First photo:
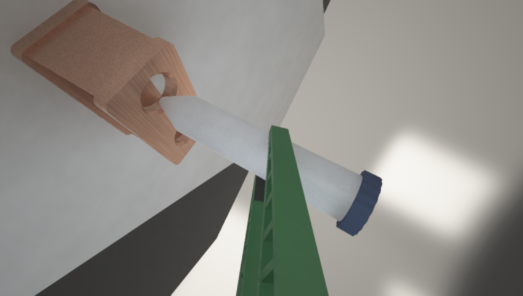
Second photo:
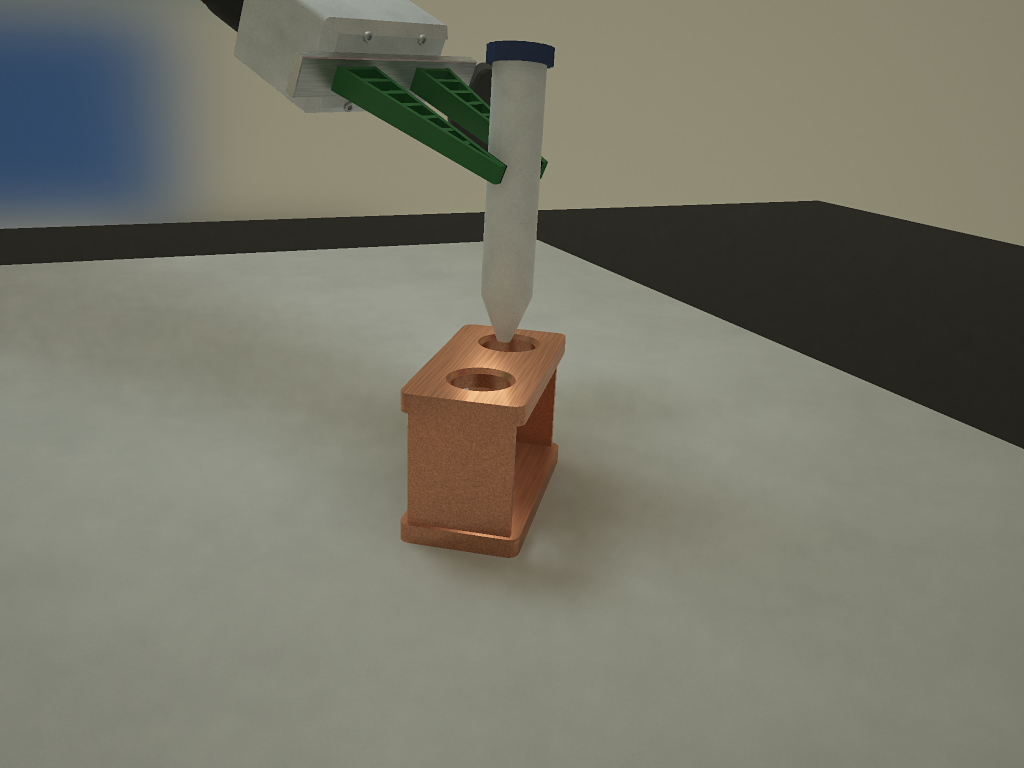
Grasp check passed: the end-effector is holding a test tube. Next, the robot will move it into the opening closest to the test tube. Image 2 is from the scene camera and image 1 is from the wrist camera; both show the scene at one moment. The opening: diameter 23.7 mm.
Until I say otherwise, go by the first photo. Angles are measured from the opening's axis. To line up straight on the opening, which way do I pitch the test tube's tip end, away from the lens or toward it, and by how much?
Toward the lens, 8°

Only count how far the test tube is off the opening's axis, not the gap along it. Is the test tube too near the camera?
No

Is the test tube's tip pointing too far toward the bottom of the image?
Yes

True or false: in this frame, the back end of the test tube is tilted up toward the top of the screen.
True

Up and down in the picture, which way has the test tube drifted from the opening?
Down

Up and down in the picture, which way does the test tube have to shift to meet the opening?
Up
